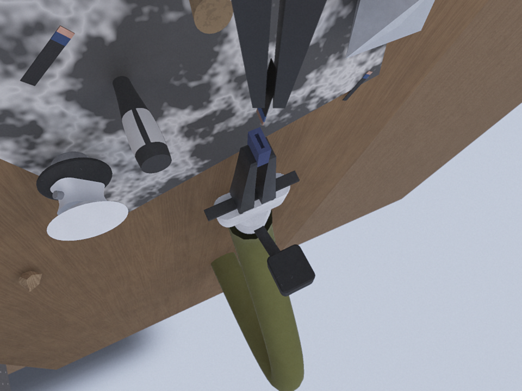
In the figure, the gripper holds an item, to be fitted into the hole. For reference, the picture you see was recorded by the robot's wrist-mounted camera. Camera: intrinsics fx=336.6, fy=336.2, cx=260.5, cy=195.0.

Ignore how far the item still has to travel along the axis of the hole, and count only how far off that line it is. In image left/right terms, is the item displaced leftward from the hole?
Yes

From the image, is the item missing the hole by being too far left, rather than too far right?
Yes

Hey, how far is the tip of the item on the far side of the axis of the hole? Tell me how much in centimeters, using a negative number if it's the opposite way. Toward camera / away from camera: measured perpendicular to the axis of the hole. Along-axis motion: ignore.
0.18

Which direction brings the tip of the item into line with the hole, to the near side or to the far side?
Near side

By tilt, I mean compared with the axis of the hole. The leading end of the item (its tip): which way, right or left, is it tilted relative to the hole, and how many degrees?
Left, 5°

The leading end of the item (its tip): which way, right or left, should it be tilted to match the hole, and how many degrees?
Right, 5°

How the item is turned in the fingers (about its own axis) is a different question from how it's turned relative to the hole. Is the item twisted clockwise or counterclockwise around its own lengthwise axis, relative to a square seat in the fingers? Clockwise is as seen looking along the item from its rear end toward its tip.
Counterclockwise

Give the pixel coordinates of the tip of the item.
(259,118)

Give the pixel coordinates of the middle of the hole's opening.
(259,140)

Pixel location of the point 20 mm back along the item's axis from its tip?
(265,99)

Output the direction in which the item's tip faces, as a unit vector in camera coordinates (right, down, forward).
[-0.13, 0.21, 0.97]

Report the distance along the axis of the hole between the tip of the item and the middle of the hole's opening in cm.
2.49 cm

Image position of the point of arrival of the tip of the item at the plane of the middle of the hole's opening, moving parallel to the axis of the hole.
(257,137)

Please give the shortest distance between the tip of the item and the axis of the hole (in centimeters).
0.23 cm
